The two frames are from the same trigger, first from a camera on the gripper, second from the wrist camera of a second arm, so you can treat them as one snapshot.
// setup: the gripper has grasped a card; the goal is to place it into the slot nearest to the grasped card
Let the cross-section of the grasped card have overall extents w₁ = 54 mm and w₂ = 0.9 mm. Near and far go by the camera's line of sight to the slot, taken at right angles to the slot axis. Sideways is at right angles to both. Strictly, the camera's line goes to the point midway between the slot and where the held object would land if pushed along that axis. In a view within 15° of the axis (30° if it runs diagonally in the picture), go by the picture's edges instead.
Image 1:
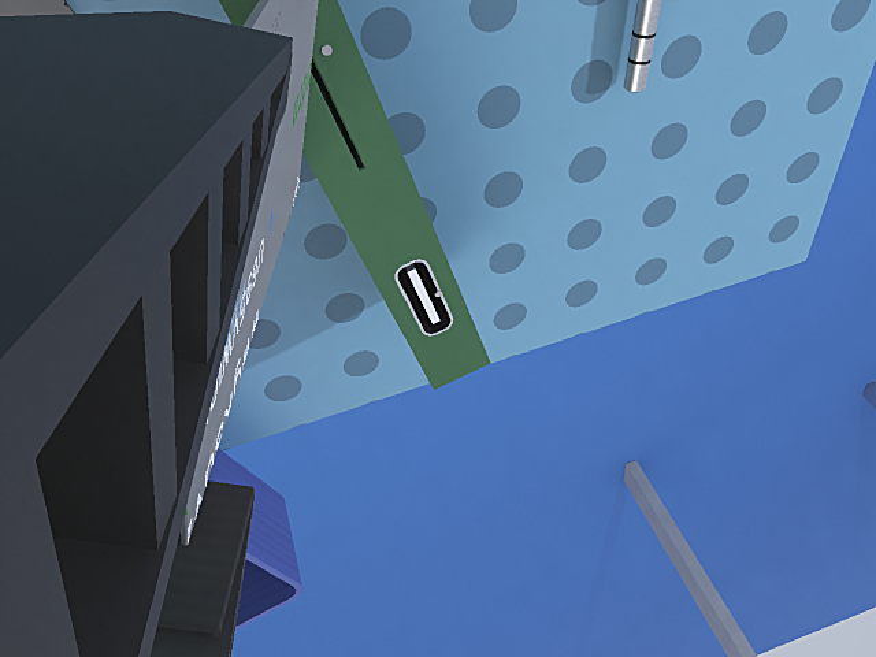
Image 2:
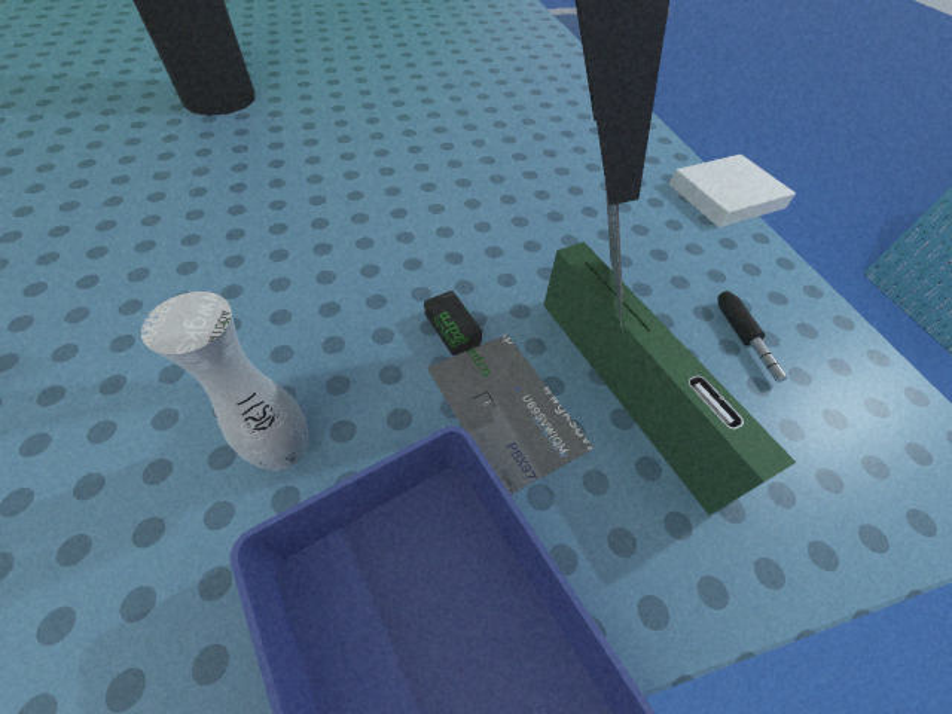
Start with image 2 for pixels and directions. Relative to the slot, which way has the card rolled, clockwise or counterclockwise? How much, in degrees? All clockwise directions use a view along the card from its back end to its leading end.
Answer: Clockwise, 31°
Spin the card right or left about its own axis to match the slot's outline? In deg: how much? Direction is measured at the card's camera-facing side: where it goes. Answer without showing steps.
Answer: Right, 31°
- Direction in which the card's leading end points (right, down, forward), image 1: [0.01, -0.65, 0.76]
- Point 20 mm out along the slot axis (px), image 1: [330, 108]
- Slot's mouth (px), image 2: [615, 294]
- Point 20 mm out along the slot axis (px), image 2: [628, 265]
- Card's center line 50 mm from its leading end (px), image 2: [611, 210]
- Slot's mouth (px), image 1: [308, 58]
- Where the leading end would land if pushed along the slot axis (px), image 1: [307, 59]
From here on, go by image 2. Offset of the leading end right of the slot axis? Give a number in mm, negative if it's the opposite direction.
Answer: 0.0
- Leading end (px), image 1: [309, 62]
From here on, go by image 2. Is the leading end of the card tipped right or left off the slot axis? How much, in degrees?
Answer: Right, 18°
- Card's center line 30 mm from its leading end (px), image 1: [281, 134]
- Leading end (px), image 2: [616, 292]
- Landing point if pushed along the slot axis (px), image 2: [615, 294]
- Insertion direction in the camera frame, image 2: [-0.04, 0.57, 0.82]
